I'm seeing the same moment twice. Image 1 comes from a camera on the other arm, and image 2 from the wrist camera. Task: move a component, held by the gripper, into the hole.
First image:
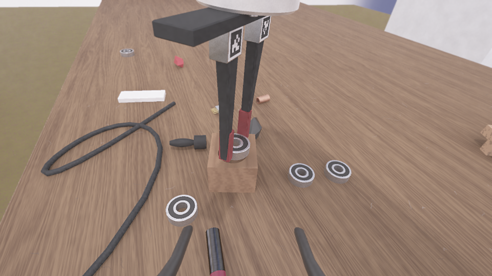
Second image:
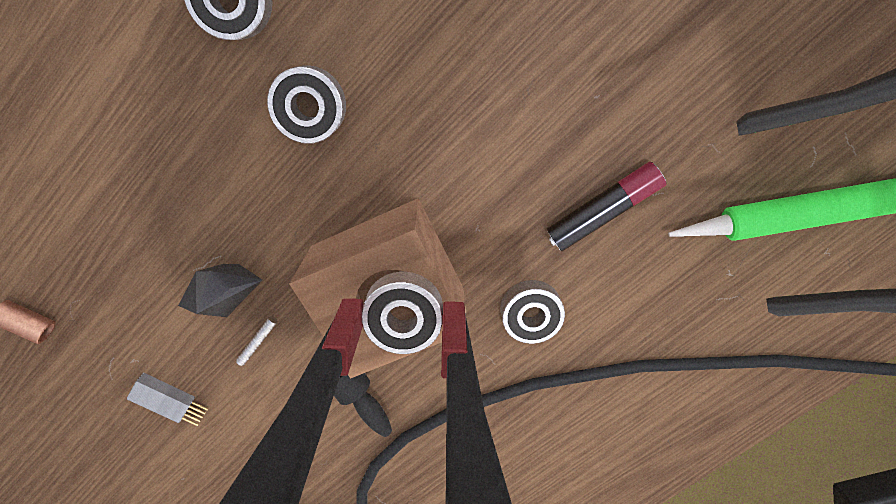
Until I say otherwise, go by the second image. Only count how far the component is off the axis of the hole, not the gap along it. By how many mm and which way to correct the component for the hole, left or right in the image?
3 mm left
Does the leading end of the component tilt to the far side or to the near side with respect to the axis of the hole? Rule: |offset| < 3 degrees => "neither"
neither
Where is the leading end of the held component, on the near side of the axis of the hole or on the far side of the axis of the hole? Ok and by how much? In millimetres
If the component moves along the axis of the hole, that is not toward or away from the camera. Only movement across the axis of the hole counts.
Near side, 4 mm
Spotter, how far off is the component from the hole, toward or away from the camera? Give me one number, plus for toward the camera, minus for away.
+4 mm
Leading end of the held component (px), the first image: (234, 149)
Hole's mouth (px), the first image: (232, 152)
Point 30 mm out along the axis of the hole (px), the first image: (233, 125)
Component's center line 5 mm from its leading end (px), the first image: (235, 145)
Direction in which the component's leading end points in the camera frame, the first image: [-0.09, 0.77, 0.63]
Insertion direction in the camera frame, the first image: [-0.06, 0.77, 0.63]
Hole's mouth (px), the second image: (393, 304)
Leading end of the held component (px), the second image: (404, 307)
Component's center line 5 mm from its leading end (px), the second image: (402, 314)
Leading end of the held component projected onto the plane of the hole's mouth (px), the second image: (405, 294)
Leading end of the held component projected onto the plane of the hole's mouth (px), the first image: (234, 157)
